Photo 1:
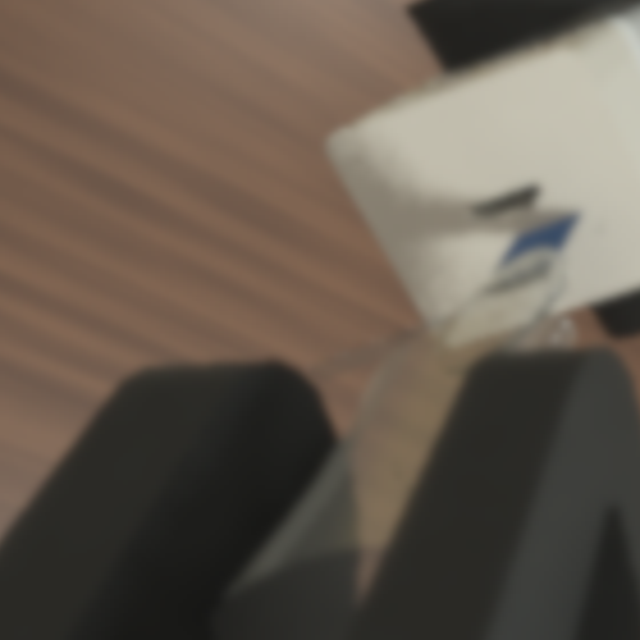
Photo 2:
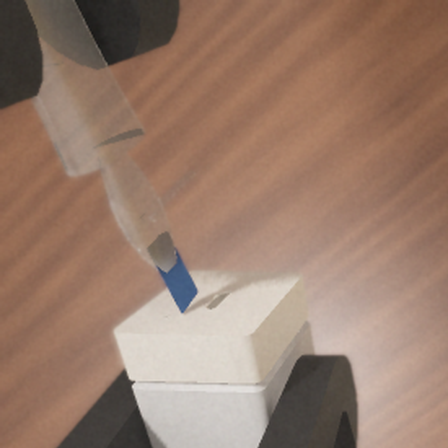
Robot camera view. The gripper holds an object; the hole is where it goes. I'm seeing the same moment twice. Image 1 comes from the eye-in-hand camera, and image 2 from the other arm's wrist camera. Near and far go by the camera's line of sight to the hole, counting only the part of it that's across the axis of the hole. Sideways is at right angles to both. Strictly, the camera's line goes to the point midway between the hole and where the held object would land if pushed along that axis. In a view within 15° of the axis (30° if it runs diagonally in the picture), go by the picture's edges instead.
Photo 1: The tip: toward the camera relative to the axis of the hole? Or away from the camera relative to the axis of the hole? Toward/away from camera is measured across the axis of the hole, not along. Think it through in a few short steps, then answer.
Photo 1: tip at x=551, y=227, hole at x=505, y=204
Photo 2: tip at x=188, y=303, hole at x=217, y=299
Let g be the gap along the axis, d the offset away from photo 1's camera, and s the offset downward in photo 1
s ≈ 2.6 mm
In photo 1 it looks -1.2 mm out along the axis: 0.58 g + 0.81 d - 0.02 s = -1.2
In photo 2 it looks 0.1 mm out along the axis: 0.93 g + 0.35 d + 0.08 s = 0.1
Solving: g = 0.6 mm, d = -1.8 mm
Answer: Toward
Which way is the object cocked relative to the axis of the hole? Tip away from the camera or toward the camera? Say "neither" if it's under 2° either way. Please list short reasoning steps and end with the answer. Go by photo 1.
Tip at x=551, y=227
30 mm back along its center line: x=391, y=499
If it were straight, that would be at x=240, y=472
The difference has a component of 77.8 px toward the camera
At about 17.23 px/mm, that's 77.8 / 17.23 = 4.5 mm
Its rear end leans asin(4.5 / 30) = 9° that way, so its tip points away from the camera
Answer: Away
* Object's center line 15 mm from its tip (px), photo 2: x=118, y=170
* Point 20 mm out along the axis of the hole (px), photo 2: x=172, y=108
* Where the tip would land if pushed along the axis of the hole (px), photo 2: x=189, y=307
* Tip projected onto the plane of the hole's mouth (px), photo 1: x=555, y=224
